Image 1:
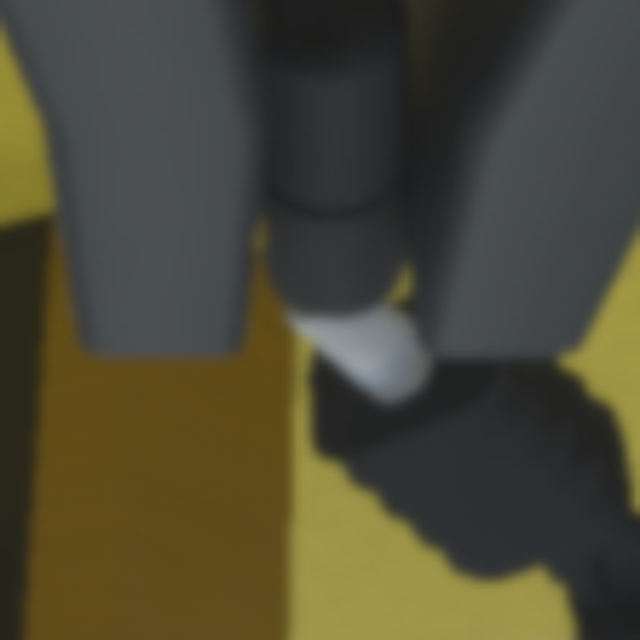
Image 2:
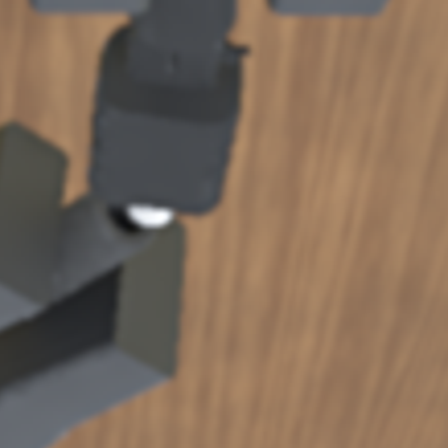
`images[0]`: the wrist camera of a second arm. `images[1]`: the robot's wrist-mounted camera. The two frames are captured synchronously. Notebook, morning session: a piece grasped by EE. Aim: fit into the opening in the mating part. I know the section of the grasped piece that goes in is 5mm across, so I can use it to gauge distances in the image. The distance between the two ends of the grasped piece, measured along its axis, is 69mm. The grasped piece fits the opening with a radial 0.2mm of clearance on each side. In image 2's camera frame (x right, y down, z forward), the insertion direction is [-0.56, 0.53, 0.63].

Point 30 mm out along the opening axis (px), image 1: (340, 506)
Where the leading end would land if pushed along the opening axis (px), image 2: (135, 214)
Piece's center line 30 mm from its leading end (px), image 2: (173, 60)
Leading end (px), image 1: (315, 289)

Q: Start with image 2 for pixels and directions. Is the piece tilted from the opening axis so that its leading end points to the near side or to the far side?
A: Far side

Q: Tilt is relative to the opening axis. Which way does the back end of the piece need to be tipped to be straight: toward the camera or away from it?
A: The back end needs to be tipped away from the camera.
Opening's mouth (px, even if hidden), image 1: (334, 264)
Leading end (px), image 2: (150, 204)

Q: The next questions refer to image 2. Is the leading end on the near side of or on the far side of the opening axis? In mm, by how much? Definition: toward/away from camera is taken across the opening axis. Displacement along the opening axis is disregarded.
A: Far side, 0.9 mm

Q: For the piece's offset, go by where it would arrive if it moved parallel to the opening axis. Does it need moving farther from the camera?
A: No.
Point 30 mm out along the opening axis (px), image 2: (309, 94)
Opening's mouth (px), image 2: (126, 211)
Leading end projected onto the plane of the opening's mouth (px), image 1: (314, 263)

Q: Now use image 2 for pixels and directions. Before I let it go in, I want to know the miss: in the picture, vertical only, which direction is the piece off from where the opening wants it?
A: Down

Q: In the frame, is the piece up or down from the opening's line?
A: It's down from the line in the frame.
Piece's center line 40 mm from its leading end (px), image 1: (632, 580)
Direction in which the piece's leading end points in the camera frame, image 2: [-0.02, 0.63, 0.78]

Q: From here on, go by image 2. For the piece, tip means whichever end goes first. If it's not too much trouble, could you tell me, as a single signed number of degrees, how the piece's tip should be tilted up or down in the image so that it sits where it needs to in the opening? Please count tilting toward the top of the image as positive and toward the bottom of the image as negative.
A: +20°

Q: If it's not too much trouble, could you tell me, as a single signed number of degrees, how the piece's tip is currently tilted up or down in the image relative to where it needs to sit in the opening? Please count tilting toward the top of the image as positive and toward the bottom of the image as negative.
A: -20°

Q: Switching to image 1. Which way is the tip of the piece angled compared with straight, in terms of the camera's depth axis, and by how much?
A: Away from the camera, 5°

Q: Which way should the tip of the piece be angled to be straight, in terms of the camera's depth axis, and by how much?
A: Toward the camera, 5°
